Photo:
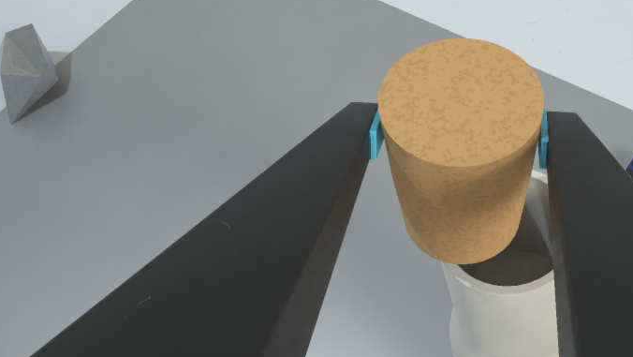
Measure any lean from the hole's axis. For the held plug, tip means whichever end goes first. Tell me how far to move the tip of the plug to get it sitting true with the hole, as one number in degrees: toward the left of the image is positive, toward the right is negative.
-6°

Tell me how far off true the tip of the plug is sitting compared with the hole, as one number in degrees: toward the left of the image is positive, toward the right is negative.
6°

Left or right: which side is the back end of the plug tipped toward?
Right

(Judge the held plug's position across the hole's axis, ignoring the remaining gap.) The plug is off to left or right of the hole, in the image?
Left
